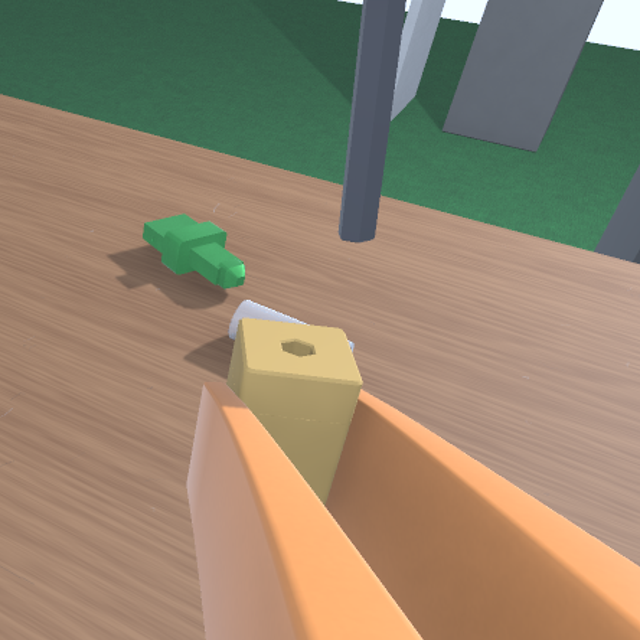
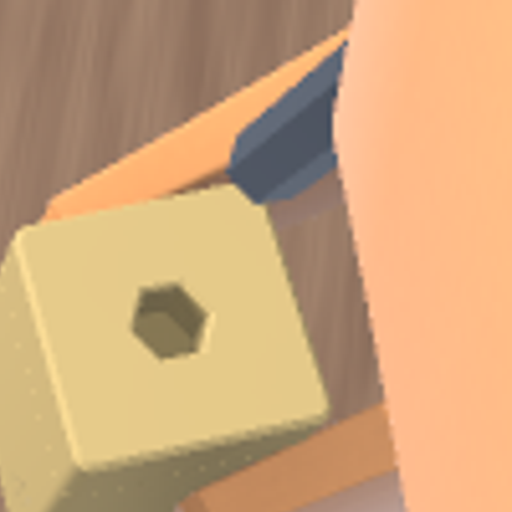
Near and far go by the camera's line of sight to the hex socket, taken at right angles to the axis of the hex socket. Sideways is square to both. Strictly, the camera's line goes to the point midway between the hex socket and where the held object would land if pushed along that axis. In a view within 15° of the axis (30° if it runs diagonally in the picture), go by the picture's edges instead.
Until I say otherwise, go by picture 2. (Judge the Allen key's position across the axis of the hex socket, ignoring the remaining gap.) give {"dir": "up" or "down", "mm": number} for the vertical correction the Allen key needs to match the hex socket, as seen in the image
{"dir": "down", "mm": 3.5}
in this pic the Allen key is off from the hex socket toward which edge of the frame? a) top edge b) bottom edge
a
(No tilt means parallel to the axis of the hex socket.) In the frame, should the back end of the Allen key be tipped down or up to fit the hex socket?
up
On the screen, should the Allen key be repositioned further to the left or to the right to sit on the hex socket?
It should be repositioned further to the left.
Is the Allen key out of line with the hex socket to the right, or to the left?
right
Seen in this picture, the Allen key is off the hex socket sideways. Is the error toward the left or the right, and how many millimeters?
Toward the right, 2.0 mm
